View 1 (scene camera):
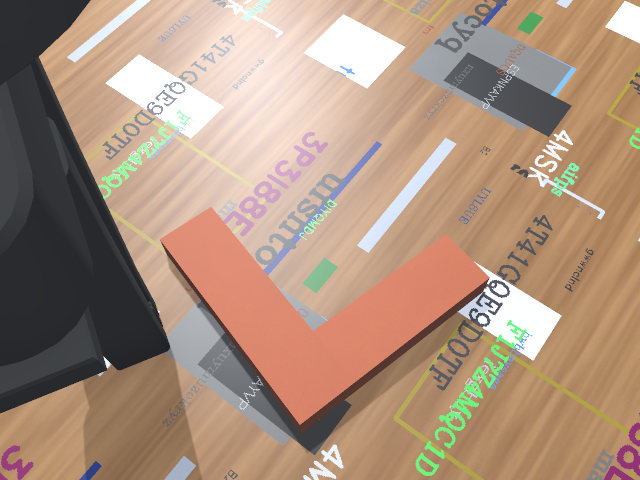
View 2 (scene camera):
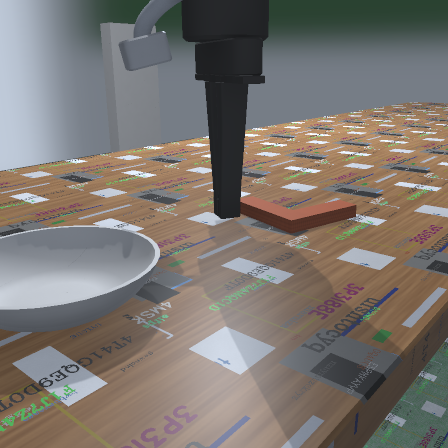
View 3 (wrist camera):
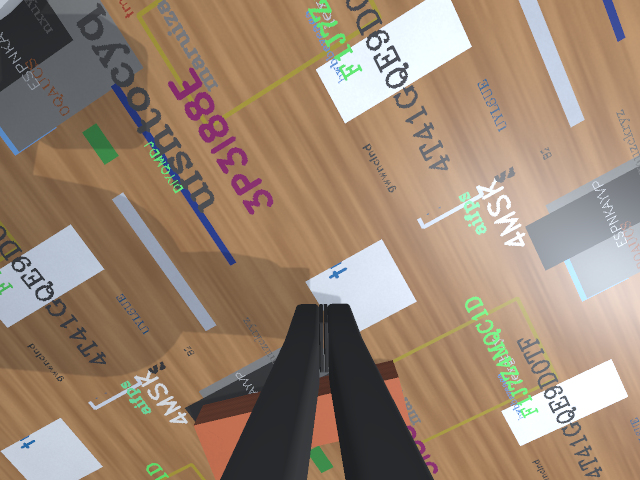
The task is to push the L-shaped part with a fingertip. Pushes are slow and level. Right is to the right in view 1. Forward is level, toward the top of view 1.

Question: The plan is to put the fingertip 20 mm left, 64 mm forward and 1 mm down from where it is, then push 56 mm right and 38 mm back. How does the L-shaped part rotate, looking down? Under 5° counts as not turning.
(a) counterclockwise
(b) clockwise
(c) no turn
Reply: c

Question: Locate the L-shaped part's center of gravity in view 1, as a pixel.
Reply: (315, 312)
